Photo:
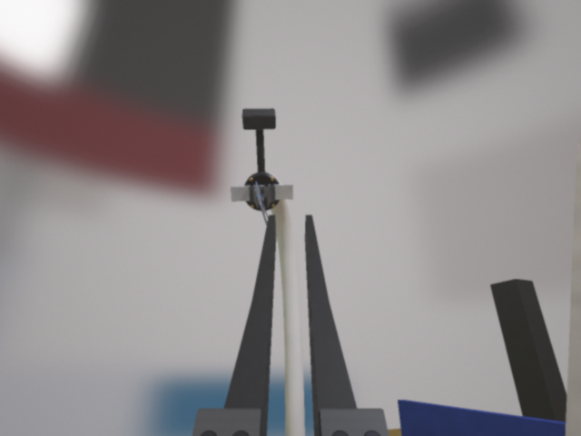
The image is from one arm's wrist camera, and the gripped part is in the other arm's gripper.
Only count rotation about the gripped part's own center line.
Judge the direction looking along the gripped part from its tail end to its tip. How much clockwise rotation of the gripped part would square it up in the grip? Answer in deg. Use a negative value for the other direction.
-16
